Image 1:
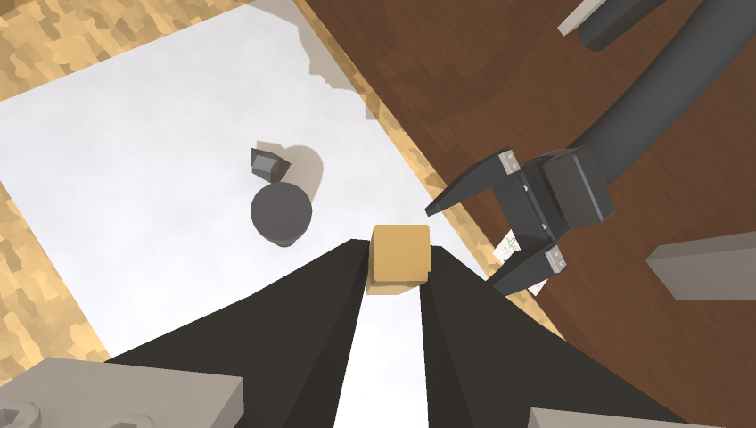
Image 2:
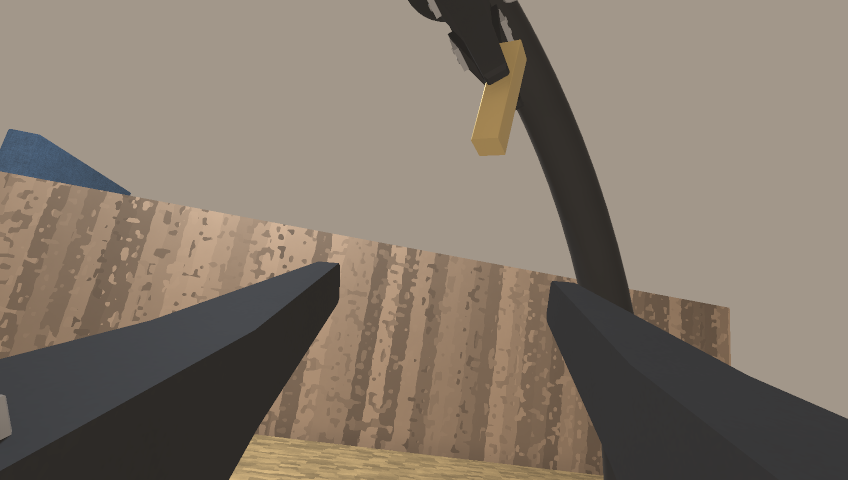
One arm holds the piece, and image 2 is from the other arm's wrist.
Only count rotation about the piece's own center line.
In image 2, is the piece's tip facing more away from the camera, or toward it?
toward

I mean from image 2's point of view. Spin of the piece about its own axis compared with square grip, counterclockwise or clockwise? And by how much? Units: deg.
6.1° clockwise

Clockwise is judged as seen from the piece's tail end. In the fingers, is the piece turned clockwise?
no

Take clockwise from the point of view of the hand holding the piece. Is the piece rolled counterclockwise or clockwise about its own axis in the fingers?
counterclockwise
